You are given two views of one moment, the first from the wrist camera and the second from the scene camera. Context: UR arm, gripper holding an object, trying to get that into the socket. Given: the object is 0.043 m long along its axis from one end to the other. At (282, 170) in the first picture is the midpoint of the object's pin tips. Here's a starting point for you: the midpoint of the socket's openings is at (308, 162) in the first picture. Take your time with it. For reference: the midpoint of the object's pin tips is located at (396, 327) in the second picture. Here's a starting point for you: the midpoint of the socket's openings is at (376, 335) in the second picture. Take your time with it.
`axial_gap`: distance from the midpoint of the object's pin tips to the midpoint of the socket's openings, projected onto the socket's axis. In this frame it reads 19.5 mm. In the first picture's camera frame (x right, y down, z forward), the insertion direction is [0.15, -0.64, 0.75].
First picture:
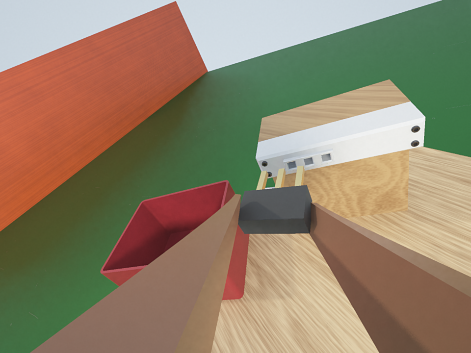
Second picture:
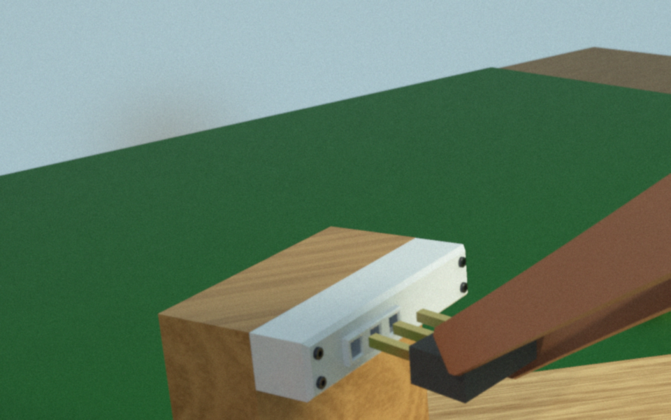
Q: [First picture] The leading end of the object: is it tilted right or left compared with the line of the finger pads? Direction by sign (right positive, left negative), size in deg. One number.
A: +8
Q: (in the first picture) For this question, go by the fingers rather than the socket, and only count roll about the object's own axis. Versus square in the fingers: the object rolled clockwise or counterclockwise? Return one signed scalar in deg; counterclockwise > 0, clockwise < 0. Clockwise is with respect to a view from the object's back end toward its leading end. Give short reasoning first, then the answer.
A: Across its leading end, its midline runs from (262, 173) to (304, 167)
Square in the fingers, that would run from (261, 166) to (304, 175)
So it's rolled about 27° counterclockwise
=> +27
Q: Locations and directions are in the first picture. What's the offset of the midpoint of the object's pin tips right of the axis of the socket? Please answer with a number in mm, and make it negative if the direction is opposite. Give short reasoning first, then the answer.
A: Leading end at (282, 170), socket at (308, 162)
Gap along the axis ≈ 19.5 mm
Pushed straight in, it lands at (282, 153)
Its miss has a component of 25.5 px left
Scale that way ≈ 1.46 px/mm
Offset = 25.5 / 1.46 = 17.5 mm
=> -17.5
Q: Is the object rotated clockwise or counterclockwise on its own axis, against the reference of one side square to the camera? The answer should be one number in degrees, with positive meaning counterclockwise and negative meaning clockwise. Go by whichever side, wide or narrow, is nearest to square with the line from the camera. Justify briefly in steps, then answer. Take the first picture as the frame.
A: Across its leading end, its midline runs from (262, 173) to (304, 167)
Square to the camera, that would run from (261, 166) to (304, 174)
So it's rolled about 25° counterclockwise
=> +25
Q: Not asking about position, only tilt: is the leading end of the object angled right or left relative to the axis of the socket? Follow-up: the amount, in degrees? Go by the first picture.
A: 7 degrees right
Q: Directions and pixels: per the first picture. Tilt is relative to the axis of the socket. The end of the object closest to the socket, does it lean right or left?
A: It leans right.
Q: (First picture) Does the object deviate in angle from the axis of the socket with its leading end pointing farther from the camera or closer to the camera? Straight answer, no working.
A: Closer
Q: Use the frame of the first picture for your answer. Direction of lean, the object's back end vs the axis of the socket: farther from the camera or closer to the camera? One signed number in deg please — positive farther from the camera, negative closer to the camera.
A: +4
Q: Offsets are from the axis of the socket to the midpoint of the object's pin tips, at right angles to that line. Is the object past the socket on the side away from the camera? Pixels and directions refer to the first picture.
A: No
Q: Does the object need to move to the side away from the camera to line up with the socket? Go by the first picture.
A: Yes
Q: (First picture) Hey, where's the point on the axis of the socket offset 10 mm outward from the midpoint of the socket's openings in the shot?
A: (309, 170)
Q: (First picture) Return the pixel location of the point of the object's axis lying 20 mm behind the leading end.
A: (277, 193)
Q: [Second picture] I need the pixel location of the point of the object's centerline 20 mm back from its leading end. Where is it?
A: (443, 342)
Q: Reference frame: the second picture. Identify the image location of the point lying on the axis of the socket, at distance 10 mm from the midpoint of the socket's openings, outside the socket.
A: (400, 340)
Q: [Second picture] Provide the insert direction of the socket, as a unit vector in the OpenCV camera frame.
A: [-0.81, -0.10, 0.58]
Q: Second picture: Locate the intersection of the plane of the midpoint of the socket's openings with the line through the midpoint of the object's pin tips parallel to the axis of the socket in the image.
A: (348, 318)
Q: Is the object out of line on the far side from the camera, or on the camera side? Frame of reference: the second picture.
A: On the camera side, 19.3 mm.
